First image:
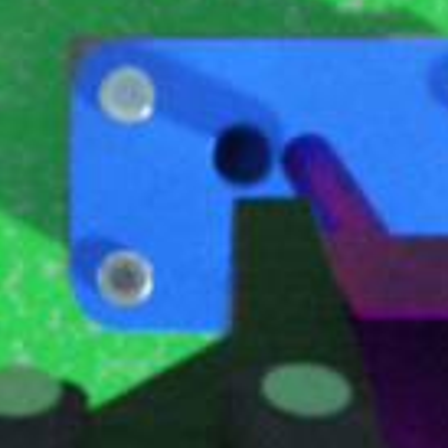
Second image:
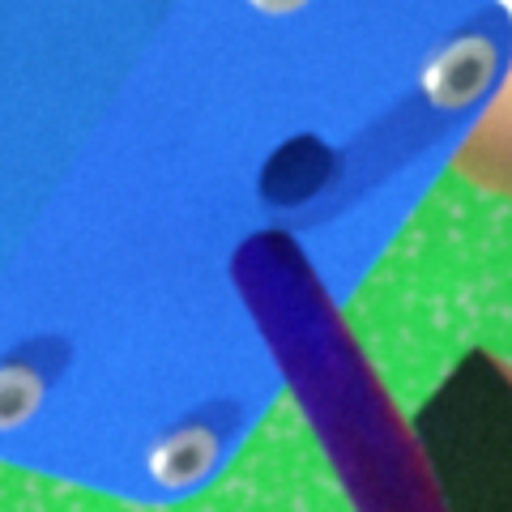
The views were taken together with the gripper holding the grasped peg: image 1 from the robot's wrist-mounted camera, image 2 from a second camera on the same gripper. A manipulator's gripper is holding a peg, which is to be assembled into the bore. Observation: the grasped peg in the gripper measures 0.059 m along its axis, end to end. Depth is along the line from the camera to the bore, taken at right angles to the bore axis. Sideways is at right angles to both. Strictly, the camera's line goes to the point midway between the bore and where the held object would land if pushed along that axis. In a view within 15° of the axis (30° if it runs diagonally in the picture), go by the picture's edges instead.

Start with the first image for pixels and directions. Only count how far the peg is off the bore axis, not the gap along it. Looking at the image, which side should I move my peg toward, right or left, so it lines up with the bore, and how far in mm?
Left, 6.2 mm

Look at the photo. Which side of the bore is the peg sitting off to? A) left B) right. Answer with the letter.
B

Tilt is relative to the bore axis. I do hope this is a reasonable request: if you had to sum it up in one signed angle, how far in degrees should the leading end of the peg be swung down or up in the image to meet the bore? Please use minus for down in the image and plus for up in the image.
-13°

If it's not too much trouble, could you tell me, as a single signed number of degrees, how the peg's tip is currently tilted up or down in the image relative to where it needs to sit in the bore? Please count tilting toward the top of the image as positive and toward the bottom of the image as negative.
+13°
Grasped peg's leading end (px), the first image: [307, 159]
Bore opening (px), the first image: [242, 155]
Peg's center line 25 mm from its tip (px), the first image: [360, 246]
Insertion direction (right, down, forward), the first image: [0.06, -0.14, 0.99]
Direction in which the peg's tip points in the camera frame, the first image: [0.00, -0.37, 0.93]
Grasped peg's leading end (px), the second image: [265, 263]
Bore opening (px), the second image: [300, 174]
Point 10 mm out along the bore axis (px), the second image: [373, 246]
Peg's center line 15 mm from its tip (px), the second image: [328, 373]
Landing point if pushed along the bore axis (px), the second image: [249, 244]
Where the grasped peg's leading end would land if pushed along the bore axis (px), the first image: [304, 158]

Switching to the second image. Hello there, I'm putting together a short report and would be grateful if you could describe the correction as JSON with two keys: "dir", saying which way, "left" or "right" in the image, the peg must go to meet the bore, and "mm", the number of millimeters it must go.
{"dir": "right", "mm": 6.0}

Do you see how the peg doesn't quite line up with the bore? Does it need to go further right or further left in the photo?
It needs to go further right.

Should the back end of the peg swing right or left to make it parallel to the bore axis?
Right

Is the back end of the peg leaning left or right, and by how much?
Left, 7°

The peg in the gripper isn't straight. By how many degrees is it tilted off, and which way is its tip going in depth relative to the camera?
12°, tip away from the camera

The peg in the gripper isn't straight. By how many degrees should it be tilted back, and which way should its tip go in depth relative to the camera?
12°, tip toward the camera
